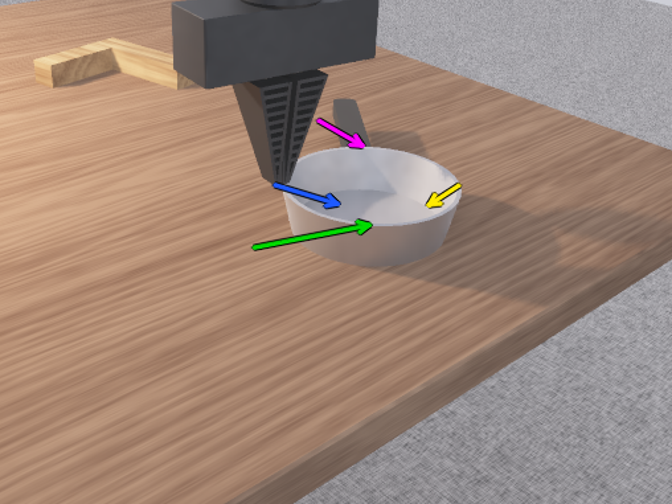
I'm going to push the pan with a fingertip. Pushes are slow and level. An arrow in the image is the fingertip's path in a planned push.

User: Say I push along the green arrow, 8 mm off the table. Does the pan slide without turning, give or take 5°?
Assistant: No
